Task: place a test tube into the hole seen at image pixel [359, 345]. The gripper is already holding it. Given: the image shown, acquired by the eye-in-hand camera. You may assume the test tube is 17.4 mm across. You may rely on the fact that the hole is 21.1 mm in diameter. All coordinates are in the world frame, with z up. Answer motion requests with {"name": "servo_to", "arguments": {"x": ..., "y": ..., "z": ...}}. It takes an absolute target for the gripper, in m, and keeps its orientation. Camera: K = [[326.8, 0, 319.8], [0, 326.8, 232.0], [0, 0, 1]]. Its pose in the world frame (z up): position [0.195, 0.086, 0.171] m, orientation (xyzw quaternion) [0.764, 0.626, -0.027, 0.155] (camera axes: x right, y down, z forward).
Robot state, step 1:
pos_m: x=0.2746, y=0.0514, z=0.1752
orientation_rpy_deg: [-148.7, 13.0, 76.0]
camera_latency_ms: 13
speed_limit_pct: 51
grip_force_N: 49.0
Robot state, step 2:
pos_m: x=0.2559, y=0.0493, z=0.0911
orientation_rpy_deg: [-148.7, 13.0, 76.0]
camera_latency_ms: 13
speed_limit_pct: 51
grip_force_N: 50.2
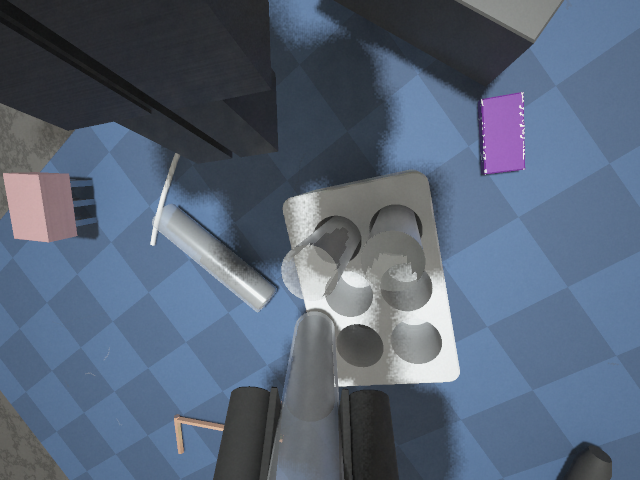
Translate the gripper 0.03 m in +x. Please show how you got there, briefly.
Now at x=0.2559, y=0.0493, z=0.0911
Move by x=0.0300, y=0.0000, z=0.0000
x: 0.2559 + 0.0300 = 0.2859
y: 0.0493 + 0.0000 = 0.0493
z: 0.0911 + 0.0000 = 0.0911
=> {"name": "servo_to", "arguments": {"x": 0.2859, "y": 0.0493, "z": 0.0911}}
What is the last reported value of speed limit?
51%
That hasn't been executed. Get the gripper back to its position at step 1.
{"name": "servo_to", "arguments": {"x": 0.2746, "y": 0.0514, "z": 0.1752}}
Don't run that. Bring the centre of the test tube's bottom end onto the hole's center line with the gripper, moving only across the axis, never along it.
{"name": "servo_to", "arguments": {"x": 0.2688, "y": 0.0659, "z": 0.0911}}
